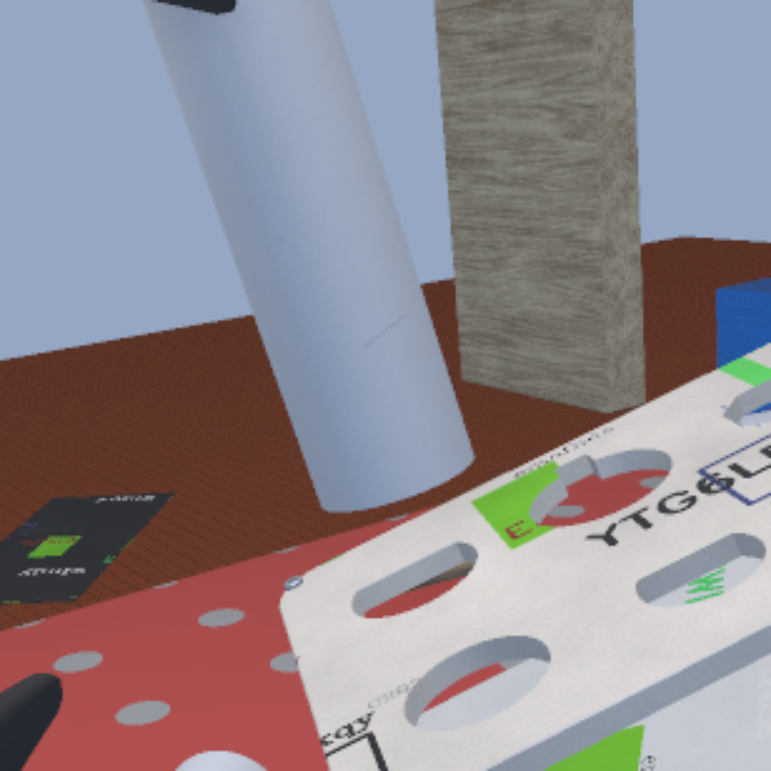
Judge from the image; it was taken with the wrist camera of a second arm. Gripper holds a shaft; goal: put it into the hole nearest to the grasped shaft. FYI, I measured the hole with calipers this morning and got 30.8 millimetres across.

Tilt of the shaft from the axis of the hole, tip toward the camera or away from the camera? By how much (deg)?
Toward, 4.6 degrees
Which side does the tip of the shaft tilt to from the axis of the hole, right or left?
Left
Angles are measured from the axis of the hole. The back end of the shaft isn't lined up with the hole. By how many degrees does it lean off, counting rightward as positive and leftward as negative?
+6.5°
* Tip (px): [397, 480]
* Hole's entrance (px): [476, 681]
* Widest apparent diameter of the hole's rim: 158 px
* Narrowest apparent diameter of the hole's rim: 73 px
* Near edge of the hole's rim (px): [492, 716]
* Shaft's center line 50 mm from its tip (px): [307, 211]
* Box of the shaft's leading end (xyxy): [321, 449, 473, 512]
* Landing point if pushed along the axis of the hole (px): [490, 677]
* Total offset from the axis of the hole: 3 mm
